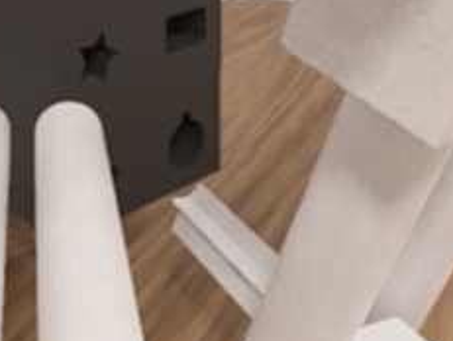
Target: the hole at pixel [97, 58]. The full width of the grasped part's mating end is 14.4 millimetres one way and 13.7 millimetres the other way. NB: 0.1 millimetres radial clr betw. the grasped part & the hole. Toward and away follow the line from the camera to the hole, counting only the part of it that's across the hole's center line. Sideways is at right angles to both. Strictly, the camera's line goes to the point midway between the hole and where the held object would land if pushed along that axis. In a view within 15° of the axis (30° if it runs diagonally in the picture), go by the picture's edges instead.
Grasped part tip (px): (192, 208)
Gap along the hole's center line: 24.5 mm
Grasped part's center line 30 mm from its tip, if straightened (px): (286, 259)
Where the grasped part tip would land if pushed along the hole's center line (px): (128, 174)
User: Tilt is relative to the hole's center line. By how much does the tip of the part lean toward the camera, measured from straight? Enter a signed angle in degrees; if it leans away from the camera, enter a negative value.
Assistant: -15°
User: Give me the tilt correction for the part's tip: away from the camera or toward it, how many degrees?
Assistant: Toward the camera, 15°
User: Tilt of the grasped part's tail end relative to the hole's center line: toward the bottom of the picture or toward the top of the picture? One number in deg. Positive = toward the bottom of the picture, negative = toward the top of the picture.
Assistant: +11
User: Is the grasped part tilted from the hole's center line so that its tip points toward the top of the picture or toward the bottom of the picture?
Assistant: Up
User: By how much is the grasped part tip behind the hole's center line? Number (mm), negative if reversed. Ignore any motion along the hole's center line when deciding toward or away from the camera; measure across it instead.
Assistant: +30.4
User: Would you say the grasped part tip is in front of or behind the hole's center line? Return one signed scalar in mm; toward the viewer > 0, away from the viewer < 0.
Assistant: -30.4
